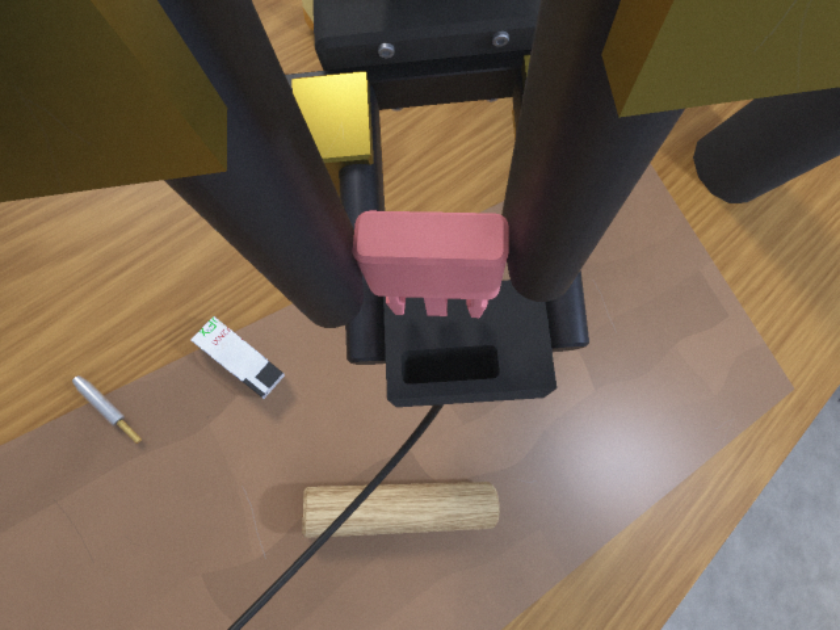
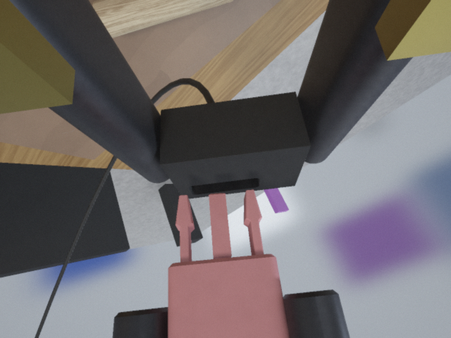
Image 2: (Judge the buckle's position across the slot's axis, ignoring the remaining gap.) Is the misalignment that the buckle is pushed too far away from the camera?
No
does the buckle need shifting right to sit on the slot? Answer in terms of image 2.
yes
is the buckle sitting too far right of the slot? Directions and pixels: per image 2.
no
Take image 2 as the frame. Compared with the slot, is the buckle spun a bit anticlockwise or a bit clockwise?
clockwise
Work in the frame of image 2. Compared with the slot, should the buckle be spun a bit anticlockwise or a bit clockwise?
anticlockwise
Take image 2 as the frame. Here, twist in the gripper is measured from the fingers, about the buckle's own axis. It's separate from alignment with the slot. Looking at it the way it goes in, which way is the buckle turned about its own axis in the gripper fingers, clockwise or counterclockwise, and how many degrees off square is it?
10° clockwise
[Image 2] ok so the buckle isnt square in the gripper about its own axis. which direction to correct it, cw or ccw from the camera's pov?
ccw
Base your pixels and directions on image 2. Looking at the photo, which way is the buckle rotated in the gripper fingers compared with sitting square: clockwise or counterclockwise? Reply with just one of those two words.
clockwise
